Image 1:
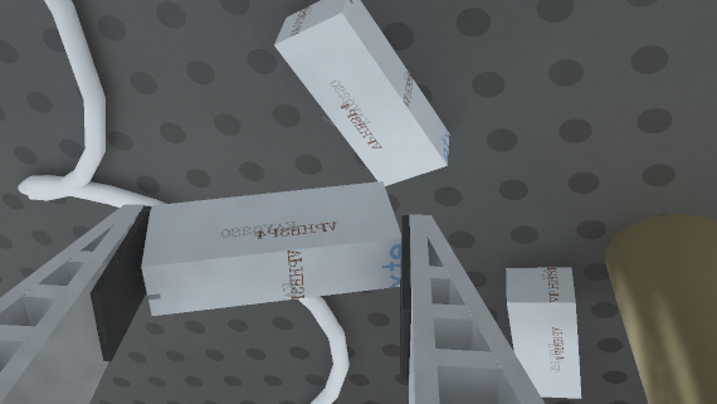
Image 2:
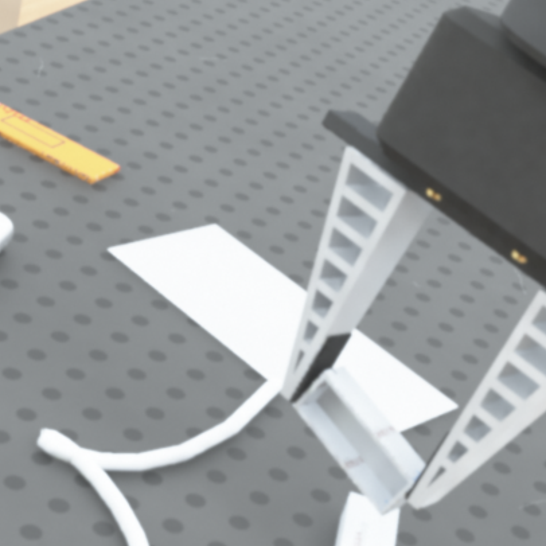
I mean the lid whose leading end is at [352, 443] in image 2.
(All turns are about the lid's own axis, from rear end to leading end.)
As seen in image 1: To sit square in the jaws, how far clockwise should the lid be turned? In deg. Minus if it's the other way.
13
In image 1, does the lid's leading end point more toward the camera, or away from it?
away
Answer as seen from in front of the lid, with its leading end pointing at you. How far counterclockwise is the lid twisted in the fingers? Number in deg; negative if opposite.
-13
